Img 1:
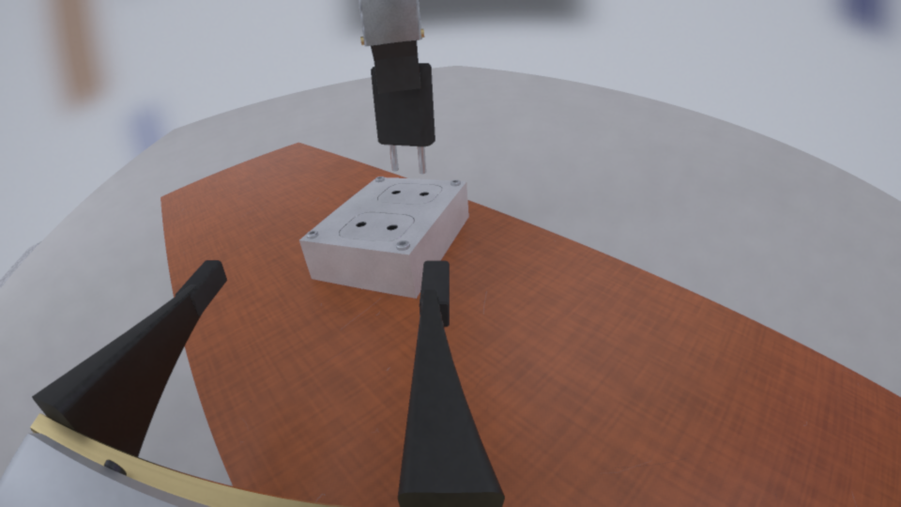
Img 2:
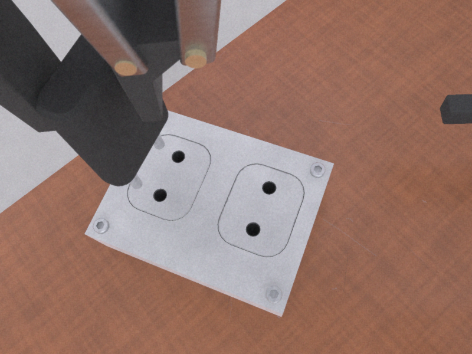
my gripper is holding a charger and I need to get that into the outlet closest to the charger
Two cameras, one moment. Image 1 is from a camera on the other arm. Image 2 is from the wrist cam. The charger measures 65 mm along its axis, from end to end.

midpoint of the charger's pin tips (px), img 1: x=408, y=171
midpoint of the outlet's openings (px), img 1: x=409, y=193
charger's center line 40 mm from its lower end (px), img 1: x=403, y=107
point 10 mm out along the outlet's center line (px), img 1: x=407, y=177
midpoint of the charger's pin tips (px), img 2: x=148, y=164
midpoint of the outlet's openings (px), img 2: x=169, y=175
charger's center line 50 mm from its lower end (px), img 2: x=104, y=94
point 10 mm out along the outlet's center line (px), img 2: x=163, y=166
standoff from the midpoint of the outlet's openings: 1.2 cm
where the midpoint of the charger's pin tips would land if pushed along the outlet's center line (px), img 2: x=156, y=174
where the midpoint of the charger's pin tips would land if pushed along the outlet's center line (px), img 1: x=411, y=189
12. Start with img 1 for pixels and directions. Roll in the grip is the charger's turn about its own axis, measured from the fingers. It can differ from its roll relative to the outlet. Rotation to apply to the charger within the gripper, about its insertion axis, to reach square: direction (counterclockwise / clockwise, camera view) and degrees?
counterclockwise, 28°
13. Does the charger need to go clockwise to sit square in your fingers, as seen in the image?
No
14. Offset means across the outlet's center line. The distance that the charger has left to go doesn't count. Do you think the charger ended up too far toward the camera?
No
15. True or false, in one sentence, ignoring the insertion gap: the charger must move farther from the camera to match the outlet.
False, it must not move farther from the camera.
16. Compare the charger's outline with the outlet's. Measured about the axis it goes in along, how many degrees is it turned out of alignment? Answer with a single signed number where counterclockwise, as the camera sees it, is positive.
-2 degrees
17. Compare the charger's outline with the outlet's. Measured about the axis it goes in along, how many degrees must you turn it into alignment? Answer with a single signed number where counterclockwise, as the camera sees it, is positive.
+2 degrees
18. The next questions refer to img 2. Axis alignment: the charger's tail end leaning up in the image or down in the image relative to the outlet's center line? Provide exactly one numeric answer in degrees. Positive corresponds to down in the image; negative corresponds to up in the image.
-2
